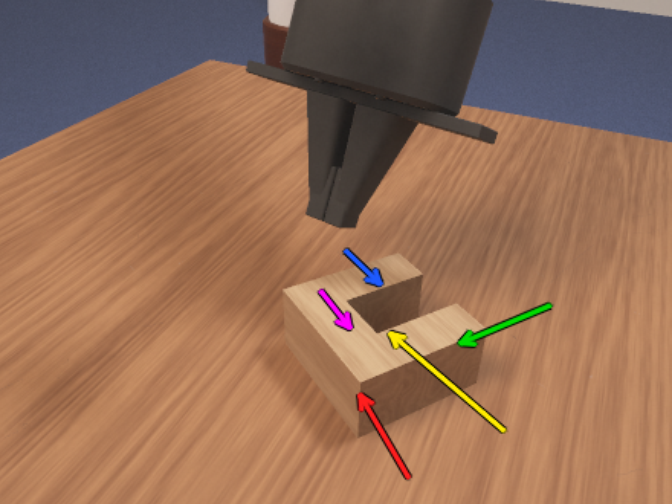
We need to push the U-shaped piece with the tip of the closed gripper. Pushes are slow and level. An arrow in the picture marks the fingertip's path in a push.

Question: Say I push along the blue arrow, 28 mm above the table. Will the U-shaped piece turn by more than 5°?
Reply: Yes
